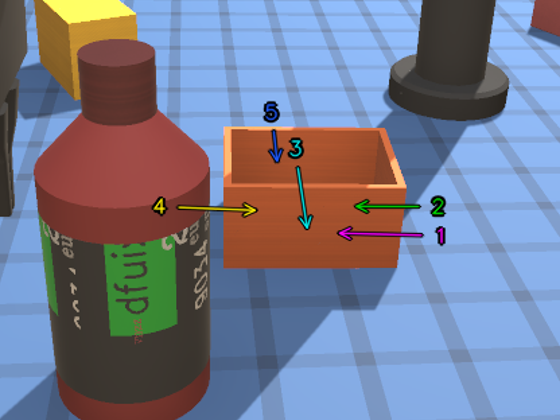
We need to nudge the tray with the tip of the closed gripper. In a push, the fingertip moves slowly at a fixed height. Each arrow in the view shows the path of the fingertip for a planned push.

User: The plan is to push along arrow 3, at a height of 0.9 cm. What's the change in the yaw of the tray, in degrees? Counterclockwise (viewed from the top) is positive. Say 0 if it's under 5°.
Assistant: 0

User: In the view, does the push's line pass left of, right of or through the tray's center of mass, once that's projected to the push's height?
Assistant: Through it

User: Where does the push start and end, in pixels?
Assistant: From (297, 167) to (307, 227)
